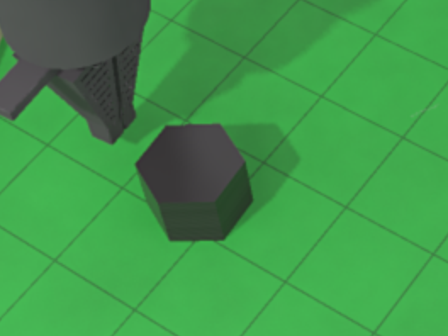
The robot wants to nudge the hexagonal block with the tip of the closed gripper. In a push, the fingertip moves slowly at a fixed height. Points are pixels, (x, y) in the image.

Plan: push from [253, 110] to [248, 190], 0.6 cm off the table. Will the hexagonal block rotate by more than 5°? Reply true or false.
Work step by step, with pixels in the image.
In the image, it goes mostly down.
The center of mass is at [195, 182]. Projected to the push's height, it's at [198, 194].
The push's line passes right of the center of mass.
Pushing down, right of the center of mass, turns it clockwise.
Answer: true
